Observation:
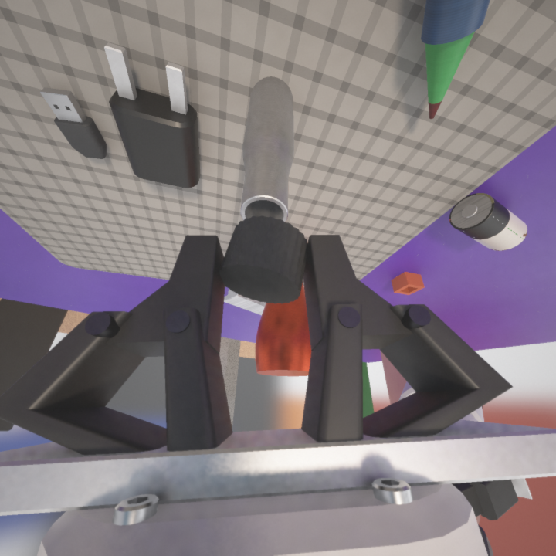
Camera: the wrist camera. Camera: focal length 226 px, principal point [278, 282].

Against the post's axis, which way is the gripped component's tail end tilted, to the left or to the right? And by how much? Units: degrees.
left, 10°

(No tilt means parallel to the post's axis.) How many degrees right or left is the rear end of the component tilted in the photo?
10° left.

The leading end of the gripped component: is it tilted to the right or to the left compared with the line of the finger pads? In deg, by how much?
right, 14°

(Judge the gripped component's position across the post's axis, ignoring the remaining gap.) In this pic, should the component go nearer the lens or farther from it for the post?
Farther

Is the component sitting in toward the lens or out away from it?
in

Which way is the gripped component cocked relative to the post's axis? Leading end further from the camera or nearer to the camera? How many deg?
nearer, 2°

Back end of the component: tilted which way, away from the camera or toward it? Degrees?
Away from the camera, 2°

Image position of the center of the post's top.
[264, 215]

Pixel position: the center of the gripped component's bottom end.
[270, 243]

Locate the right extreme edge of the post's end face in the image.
[287, 216]

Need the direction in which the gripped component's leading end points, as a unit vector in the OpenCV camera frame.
[0.21, -0.88, 0.43]

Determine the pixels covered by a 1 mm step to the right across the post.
2.9

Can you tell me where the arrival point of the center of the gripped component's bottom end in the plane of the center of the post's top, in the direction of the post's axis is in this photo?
[272, 208]

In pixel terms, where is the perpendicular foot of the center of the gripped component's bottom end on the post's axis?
[262, 248]

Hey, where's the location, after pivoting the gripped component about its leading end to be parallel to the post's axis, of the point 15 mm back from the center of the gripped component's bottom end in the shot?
[268, 286]
